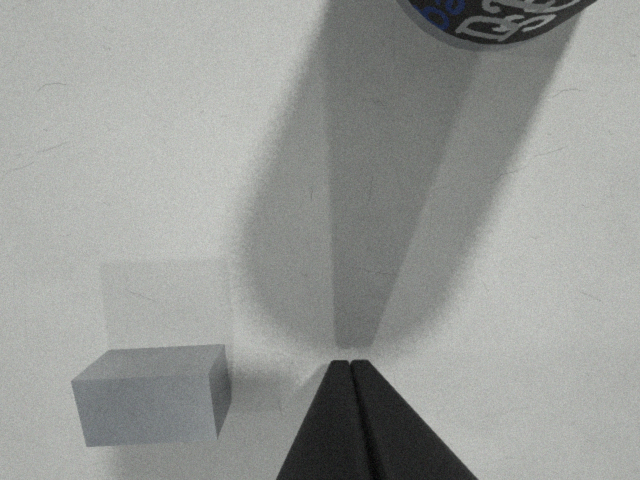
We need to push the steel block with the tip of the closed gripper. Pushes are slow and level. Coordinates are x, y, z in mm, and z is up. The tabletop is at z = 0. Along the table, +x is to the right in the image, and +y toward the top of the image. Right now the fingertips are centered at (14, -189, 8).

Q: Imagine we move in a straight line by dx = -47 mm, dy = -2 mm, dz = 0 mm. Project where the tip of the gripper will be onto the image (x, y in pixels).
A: (207, 389)

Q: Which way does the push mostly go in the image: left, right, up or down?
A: left

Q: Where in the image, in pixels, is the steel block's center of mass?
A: (159, 392)

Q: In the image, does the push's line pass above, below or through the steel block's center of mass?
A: Through it

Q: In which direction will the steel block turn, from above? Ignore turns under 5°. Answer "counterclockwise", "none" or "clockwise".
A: none

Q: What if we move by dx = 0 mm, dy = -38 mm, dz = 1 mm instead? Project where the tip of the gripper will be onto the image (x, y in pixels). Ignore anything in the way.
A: (347, 478)

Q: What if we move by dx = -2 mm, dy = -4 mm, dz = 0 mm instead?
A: (343, 391)

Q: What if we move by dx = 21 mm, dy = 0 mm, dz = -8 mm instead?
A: (407, 366)
